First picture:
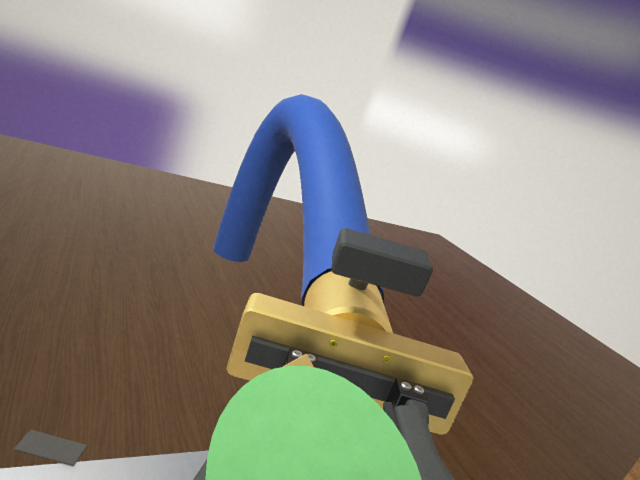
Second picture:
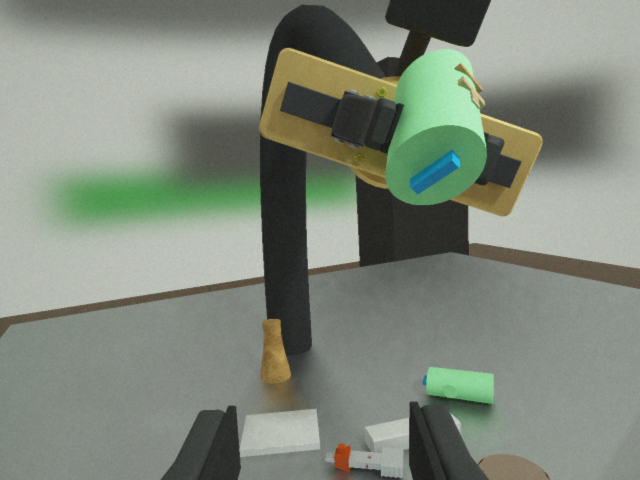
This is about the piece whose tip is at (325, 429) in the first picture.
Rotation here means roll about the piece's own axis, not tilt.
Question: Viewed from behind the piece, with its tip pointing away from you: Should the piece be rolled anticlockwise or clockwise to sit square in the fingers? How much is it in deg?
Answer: 28 degrees clockwise
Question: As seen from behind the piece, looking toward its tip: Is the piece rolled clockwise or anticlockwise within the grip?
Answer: anticlockwise
